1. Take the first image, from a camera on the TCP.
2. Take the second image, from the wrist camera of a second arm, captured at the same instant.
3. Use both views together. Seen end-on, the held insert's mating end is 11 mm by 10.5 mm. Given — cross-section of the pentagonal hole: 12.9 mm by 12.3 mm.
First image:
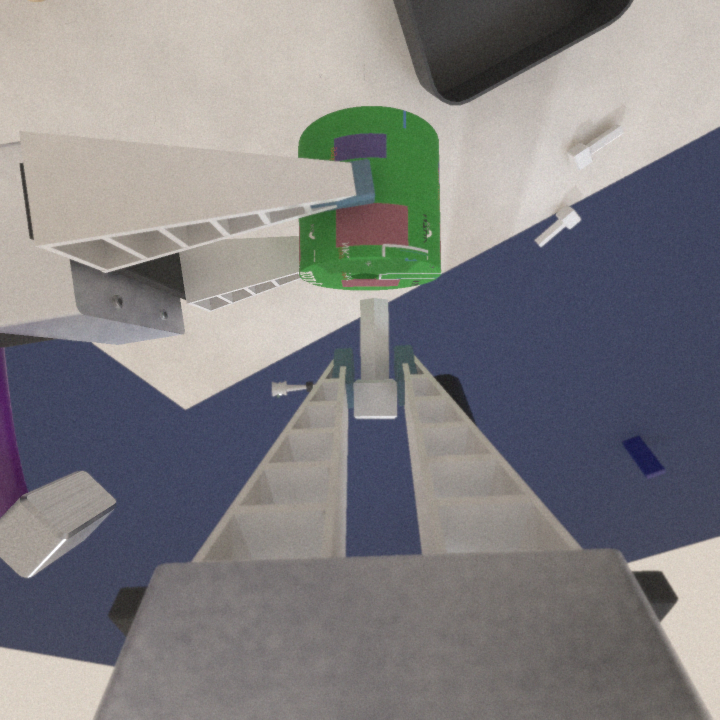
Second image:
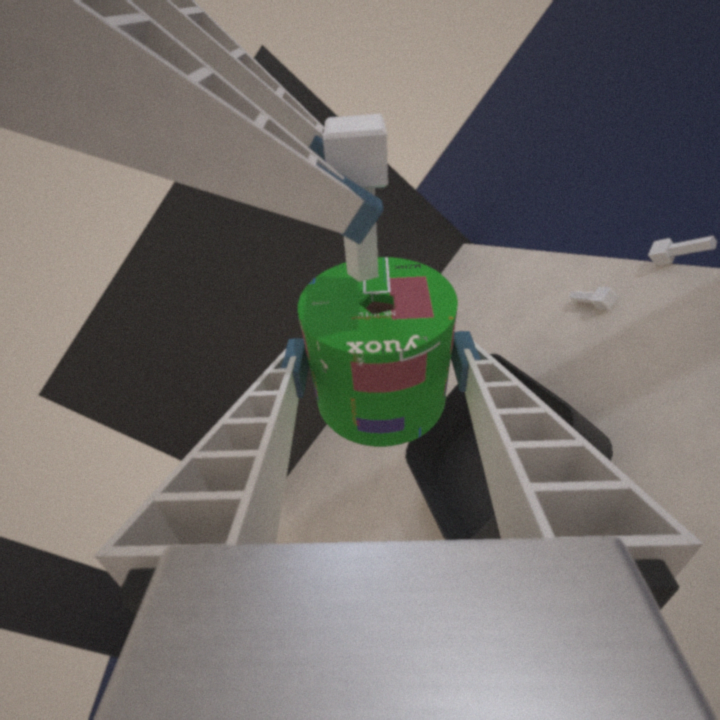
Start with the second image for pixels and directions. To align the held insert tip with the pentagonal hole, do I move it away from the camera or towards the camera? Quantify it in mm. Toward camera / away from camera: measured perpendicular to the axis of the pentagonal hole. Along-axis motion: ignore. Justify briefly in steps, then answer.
The second image: tip at [364, 272], pentagonal hole at [378, 302]
The first image: tip at [374, 300], pentagonal hole at [364, 277]
Let g be the gap along the axis, d the offset away from the second image's camera, and s the offset to the right in the second image
s ≈ -4.5 mm
In the second image it looks 10.5 mm out along the axis: 0.8 g + 0.6 d + 0.01 s = 10.5
In the first image it looks 3.6 mm across the axis (right is positive): 1.0 d + 0.01 s = 3.6
Solving: g = 10.4 mm, d = 3.6 mm
=> towards, 3.6 mm
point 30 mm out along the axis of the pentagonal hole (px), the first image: [365, 350]
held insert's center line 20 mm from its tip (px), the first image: [374, 350]
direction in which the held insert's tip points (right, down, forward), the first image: [-0.01, -1.00, 0.03]
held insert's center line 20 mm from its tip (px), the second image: [360, 217]
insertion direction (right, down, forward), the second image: [0.06, 0.71, 0.70]
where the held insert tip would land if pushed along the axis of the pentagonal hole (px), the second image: [365, 297]
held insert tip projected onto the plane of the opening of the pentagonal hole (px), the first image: [373, 274]
